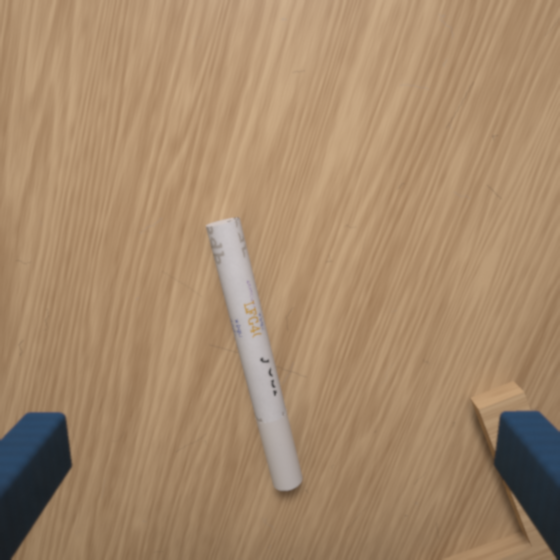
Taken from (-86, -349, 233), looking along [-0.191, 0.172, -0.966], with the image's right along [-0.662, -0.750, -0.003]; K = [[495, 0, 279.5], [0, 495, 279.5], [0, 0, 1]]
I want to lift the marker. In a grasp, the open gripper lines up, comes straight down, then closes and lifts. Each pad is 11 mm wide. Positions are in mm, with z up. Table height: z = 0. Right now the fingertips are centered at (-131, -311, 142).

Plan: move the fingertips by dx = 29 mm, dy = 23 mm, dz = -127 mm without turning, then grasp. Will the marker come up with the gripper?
No

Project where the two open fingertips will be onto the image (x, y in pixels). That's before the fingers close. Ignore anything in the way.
(102, 267) and (298, 267)

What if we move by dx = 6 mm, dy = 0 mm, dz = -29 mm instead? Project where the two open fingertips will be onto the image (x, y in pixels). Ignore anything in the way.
(99, 362) and (436, 361)

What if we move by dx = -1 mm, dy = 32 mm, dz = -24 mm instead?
(29, 460) and (361, 459)

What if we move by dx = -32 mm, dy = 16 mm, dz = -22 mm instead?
(151, 507) and (480, 506)

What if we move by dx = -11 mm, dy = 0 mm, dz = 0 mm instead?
(107, 473) and (524, 472)

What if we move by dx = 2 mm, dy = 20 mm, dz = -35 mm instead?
(67, 405) and (380, 404)
